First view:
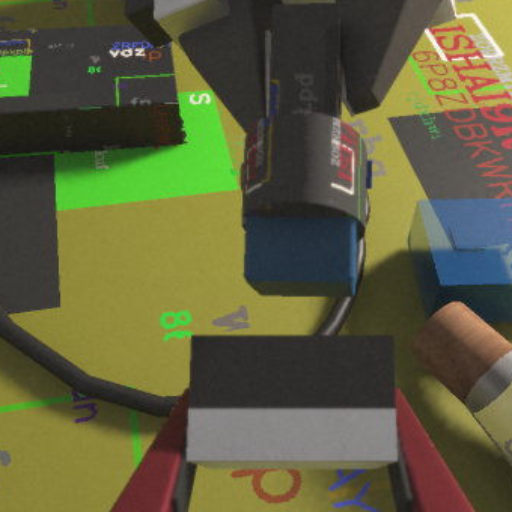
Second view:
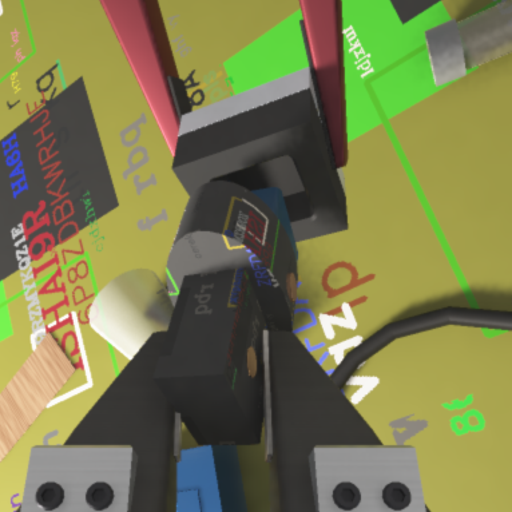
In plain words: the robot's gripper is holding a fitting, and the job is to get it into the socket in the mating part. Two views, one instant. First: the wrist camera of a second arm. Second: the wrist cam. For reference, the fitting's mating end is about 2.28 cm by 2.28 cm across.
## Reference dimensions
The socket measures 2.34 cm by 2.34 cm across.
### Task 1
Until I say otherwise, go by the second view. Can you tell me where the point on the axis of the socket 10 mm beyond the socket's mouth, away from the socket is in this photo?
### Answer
(262, 225)
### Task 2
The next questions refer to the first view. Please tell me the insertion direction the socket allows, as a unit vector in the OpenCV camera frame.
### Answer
[0.00, 0.97, -0.23]
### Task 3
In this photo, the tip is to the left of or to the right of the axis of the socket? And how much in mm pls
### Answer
Right, 2 mm
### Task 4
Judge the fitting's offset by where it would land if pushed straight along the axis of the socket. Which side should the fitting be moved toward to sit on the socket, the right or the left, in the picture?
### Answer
left
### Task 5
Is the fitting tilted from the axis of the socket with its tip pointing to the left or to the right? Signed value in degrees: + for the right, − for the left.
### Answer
-2
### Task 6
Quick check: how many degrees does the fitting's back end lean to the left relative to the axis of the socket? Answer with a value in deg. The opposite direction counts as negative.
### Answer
-2
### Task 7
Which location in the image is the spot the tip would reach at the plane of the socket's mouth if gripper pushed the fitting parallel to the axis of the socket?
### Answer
(302, 351)
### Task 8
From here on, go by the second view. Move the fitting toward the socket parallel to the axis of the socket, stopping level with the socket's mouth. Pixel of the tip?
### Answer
(251, 192)
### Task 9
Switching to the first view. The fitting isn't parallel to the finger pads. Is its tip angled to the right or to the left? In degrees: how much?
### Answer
Left, 9°
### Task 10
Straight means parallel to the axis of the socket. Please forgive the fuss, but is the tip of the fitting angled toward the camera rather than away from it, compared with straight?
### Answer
No
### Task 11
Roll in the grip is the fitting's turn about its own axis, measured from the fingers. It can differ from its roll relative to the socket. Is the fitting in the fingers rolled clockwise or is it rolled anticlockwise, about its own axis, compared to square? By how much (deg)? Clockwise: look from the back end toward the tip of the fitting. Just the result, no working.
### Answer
Anticlockwise, 18°
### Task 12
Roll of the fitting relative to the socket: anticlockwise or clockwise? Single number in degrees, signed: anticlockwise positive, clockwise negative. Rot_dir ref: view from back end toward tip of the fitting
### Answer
-6
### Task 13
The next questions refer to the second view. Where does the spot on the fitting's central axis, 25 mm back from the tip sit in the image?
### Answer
(235, 293)
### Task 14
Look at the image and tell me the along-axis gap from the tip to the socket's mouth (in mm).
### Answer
14 mm
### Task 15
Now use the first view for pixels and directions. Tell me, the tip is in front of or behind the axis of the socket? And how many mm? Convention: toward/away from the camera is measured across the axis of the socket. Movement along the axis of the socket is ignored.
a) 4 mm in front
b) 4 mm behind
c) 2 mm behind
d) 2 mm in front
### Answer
a
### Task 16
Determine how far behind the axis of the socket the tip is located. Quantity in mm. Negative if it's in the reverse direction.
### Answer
-4
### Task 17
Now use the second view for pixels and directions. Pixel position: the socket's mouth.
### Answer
(264, 200)
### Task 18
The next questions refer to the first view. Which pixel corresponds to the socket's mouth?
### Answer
(292, 354)
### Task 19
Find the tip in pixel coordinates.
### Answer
(302, 289)
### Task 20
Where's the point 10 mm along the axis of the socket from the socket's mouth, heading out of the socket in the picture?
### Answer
(292, 310)
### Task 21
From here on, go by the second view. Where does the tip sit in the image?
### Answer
(249, 227)
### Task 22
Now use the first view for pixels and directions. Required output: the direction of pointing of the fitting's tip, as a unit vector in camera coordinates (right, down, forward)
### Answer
[-0.03, 1.00, -0.09]
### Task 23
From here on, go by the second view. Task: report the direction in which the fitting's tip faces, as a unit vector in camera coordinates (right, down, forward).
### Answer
[0.16, -0.76, 0.62]
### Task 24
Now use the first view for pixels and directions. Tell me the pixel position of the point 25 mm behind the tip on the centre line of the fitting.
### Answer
(305, 178)
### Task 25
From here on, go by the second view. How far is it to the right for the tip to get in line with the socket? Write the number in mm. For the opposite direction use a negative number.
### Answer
4
